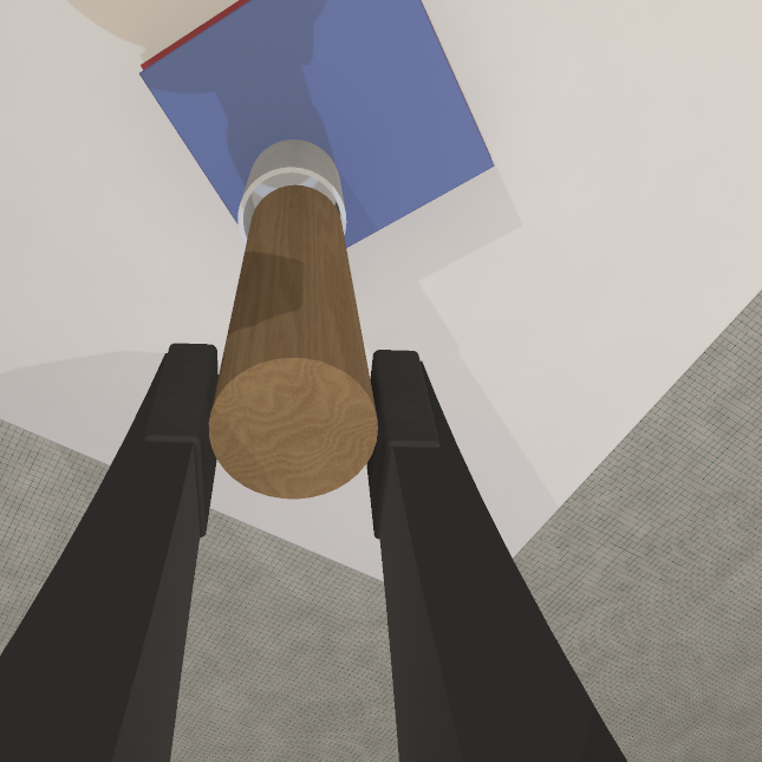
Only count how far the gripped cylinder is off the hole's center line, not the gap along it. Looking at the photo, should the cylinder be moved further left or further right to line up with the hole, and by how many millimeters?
Further left, 1 mm
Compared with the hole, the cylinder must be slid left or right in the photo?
Left
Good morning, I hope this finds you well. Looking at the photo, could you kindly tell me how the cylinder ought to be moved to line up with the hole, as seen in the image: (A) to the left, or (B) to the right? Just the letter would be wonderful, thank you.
A
